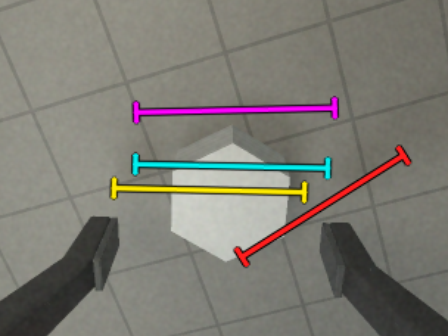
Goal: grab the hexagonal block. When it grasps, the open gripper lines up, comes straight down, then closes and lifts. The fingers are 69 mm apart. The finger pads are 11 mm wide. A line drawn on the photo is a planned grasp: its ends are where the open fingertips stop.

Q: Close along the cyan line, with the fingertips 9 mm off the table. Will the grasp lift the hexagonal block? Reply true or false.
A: true
